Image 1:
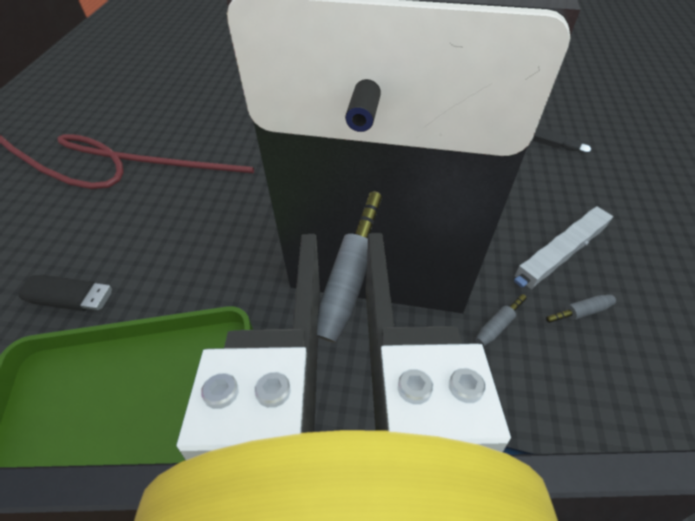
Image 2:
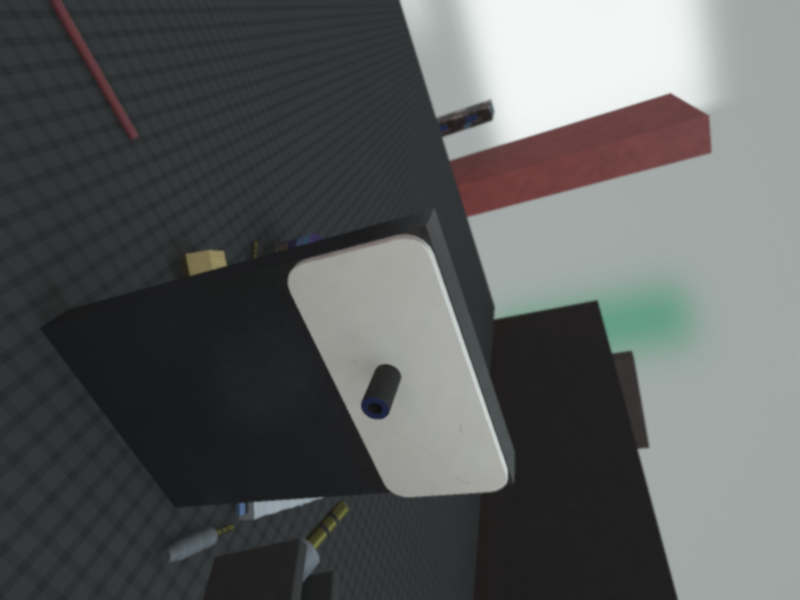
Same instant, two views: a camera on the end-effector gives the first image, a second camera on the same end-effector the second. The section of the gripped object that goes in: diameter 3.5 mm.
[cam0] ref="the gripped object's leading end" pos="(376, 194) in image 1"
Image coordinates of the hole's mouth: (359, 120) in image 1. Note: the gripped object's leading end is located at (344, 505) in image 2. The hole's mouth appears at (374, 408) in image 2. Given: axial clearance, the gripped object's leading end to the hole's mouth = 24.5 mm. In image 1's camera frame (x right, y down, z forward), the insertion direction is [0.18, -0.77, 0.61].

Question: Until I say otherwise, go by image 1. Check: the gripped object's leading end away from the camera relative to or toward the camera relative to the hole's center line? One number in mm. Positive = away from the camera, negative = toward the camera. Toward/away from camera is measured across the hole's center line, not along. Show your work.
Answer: Image 1: tip at (376, 194), hole at (359, 120)
Image 2: tip at (344, 505), hole at (374, 408)
Let g be the gap along the axis, d the offset away from image 1's camera, and s the offset to the right in image 1
s ≈ 9.5 mm
In image 1 it looks 16.1 mm out along the axis: 0.57 g + 0.82 d - 0.05 s = 16.1
In image 2 it looks 1.5 mm across the axis (right is positive): -0.89 d + 0.45 s = 1.5
Solving: g = 24.6 mm, d = 3.1 mm
So: 3.1
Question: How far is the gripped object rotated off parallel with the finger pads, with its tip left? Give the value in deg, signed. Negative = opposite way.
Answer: -20
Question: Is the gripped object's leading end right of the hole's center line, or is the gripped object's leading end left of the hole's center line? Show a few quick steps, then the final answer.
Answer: Tip at (376, 194), hole at (359, 120)
Gap along the axis ≈ 24.5 mm
Pushed straight in, it lands at (388, 137)
Its miss has a component of 32.7 px right
Scale that way ≈ 3.44 px/mm
Offset = 32.7 / 3.44 = 9.5 mm
So: Right
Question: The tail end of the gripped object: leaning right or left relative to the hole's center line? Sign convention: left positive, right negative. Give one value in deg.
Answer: 5
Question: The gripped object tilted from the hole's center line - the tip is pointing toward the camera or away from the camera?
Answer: Toward
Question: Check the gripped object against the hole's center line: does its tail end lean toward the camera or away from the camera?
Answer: Away
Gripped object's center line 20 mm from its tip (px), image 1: (351, 263)
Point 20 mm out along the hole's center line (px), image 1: (345, 164)
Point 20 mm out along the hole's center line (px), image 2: (353, 464)
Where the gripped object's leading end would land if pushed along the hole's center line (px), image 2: (370, 433)
